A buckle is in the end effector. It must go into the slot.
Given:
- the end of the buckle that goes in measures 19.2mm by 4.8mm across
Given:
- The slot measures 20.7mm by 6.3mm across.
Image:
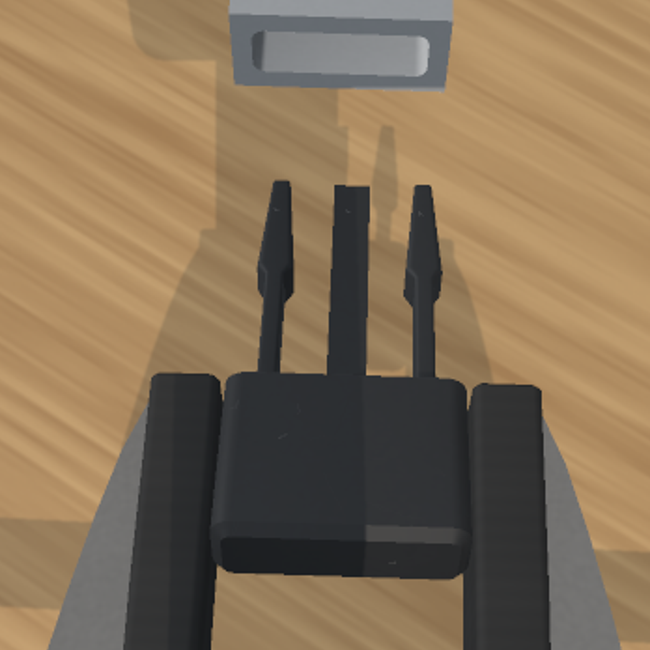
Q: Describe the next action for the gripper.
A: Tilt the buckle's tail end 11° away from the camera, pivoting on its tip. Move the buckle 2.0 mm left. Then slide it straight in.
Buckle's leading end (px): (351, 199)
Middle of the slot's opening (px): (340, 54)
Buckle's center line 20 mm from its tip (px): (347, 331)
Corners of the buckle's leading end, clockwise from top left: (273, 180), (431, 185), (428, 219), (274, 214)
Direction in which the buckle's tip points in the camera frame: [0.03, -0.82, 0.57]
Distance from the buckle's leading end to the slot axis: 2.0 mm
